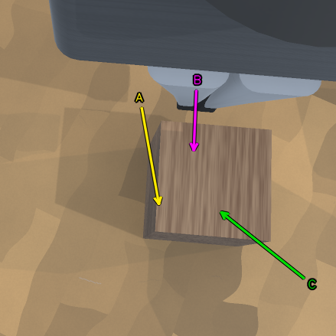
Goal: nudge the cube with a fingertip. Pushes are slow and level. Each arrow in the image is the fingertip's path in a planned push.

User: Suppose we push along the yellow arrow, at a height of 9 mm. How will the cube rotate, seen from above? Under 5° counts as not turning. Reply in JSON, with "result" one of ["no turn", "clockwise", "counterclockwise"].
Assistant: {"result": "counterclockwise"}
